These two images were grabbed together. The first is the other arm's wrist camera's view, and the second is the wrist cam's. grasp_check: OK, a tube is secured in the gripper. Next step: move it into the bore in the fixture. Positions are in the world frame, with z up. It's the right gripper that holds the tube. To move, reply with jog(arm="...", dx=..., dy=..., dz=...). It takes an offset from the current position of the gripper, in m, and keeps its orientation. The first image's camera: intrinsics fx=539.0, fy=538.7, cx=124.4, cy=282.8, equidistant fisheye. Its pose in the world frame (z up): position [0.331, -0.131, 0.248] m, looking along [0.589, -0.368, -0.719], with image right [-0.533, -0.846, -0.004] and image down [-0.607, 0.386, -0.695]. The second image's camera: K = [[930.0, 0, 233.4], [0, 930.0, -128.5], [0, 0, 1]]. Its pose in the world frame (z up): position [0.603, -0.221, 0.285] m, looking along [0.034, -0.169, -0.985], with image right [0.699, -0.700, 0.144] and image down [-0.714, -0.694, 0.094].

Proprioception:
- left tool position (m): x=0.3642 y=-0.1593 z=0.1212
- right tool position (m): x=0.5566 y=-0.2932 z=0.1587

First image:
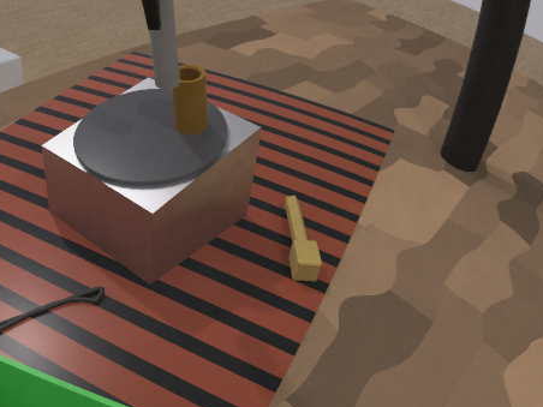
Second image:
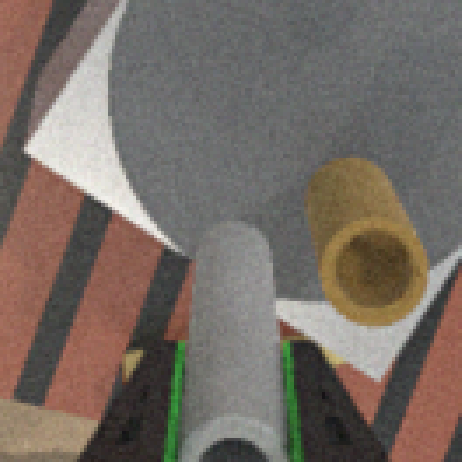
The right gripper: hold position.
jog(arm="right", dx=0.0000, dy=0.0000, dz=0.0000)
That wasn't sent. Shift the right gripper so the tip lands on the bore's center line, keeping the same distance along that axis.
jog(arm="right", dx=0.0146, dy=-0.0247, dz=0.0047)
